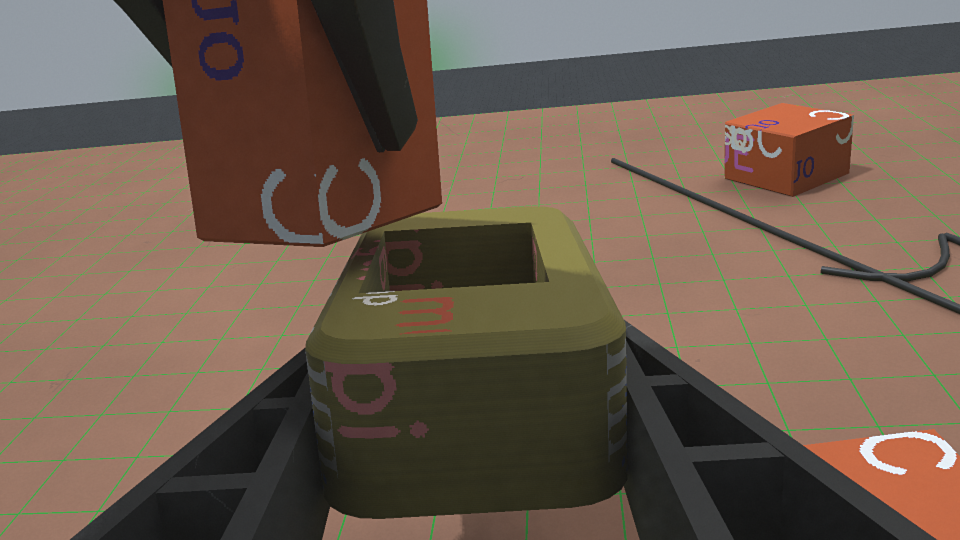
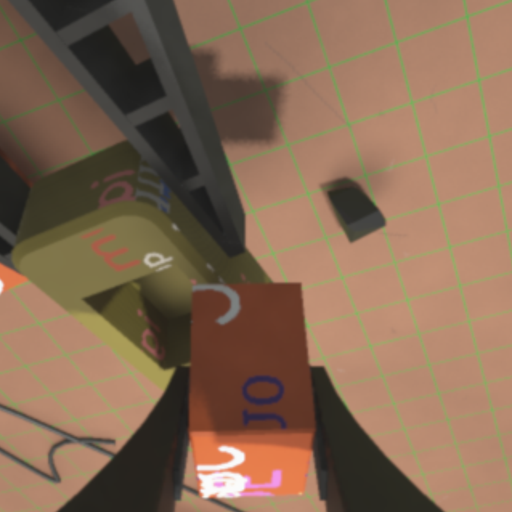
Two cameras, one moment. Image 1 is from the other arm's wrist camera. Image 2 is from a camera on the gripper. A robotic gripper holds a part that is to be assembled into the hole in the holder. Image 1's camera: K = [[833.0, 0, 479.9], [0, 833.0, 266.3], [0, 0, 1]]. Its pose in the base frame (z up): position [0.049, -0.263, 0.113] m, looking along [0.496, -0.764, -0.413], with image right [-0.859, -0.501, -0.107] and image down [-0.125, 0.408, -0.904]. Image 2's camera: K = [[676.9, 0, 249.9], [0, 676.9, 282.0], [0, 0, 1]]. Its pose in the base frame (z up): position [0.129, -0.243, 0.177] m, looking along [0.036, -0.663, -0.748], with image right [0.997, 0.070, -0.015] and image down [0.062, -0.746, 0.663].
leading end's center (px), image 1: [328, 223]
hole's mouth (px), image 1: [455, 253]
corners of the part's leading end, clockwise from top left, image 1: [203, 241], [332, 205], [437, 207], [322, 247]
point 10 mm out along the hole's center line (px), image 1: [451, 188]
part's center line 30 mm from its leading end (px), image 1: [306, 21]
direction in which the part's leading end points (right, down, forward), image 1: [0.06, 0.97, 0.23]
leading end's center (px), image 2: [247, 324]
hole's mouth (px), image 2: [169, 322]
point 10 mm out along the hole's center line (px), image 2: [166, 357]
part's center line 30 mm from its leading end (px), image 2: [251, 448]
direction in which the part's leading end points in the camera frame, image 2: [-0.03, -0.79, 0.61]
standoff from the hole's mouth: 5.2 mm
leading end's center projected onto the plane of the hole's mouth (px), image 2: [246, 306]
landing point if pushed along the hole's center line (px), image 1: [331, 255]
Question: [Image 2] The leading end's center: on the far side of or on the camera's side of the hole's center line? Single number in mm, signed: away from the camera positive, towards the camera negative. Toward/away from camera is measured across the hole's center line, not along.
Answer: -7.8
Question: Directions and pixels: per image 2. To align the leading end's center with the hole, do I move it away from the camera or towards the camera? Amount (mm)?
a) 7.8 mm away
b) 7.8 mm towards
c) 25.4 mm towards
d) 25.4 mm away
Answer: a
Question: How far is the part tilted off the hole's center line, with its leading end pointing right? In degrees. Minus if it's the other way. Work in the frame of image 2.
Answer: -2
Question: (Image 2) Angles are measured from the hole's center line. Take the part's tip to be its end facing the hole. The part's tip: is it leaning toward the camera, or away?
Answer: toward
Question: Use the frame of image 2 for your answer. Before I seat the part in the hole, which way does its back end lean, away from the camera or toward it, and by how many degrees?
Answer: Away from the camera, by 2 degrees.
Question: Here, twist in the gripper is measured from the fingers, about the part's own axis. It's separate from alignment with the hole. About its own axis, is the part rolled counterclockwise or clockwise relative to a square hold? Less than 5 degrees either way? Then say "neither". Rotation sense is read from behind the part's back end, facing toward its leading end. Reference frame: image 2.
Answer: neither
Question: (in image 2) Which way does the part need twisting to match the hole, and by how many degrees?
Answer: Counterclockwise, 28°
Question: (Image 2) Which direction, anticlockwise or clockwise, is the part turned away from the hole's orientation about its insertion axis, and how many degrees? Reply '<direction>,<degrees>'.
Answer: clockwise,28
